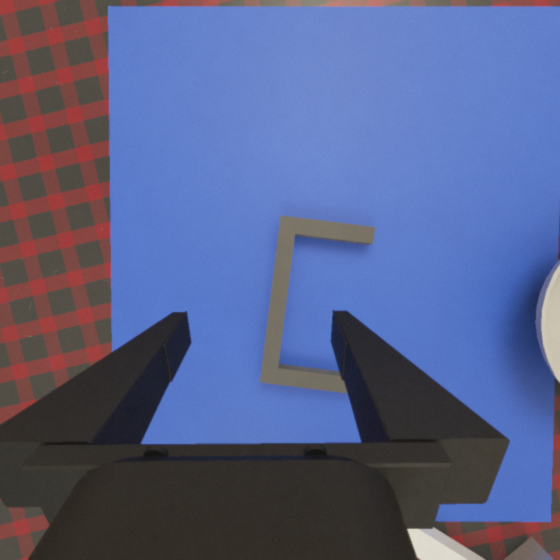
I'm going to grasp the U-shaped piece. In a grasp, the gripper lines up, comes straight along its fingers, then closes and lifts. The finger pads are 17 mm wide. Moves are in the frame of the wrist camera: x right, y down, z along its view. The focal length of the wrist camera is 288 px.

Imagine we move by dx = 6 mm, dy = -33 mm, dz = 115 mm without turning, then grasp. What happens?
It's held firmly, and lifts cleanly.
